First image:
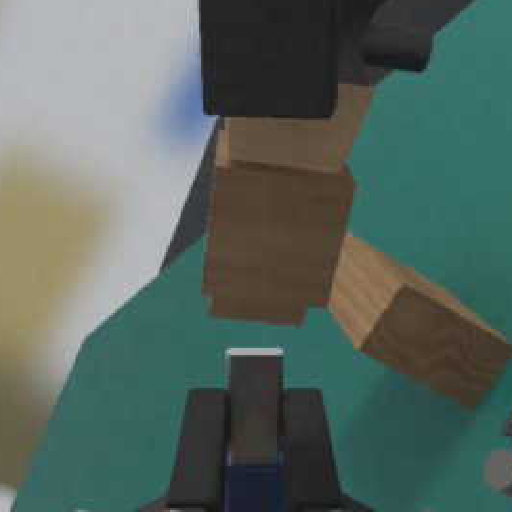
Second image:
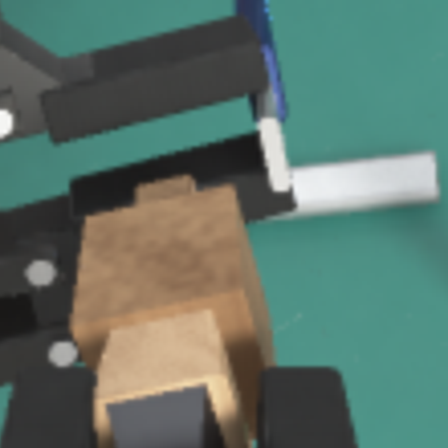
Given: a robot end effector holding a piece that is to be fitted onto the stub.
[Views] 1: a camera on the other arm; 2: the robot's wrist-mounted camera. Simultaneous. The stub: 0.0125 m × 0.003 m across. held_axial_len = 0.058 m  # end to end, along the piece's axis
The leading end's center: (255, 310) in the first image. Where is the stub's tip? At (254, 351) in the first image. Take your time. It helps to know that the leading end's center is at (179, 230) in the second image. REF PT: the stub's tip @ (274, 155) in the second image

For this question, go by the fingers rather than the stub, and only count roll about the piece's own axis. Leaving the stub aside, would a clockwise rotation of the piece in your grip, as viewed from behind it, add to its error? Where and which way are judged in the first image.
No
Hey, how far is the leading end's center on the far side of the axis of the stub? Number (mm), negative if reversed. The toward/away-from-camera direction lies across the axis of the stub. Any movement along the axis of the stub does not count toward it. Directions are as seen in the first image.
-15.0
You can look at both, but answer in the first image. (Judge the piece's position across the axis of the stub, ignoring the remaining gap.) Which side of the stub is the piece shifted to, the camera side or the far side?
The camera side, 15.0 mm.
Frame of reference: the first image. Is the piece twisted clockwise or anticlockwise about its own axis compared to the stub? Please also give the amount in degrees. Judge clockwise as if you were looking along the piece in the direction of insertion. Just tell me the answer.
anticlockwise, 2°
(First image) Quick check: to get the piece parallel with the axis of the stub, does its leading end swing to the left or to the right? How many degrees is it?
right, 8°
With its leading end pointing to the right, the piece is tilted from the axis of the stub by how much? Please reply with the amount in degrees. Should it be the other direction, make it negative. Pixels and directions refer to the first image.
-8
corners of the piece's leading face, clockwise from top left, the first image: (209, 294), (298, 304), (303, 327), (207, 317)
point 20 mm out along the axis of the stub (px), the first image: (254, 271)
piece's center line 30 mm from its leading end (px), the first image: (281, 159)
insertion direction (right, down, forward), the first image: [0.00, 0.93, 0.36]
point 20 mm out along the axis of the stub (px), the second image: (283, 210)
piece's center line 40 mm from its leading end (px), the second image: (180, 437)
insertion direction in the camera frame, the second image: [0.00, -0.26, 0.97]
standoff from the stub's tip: 19.5 mm
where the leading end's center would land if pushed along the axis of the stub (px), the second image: (180, 174)
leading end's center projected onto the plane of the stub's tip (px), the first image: (255, 396)
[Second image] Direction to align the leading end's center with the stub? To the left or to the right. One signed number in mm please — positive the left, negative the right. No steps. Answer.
-14.8
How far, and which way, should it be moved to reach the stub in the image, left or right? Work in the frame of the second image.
14.8 mm right
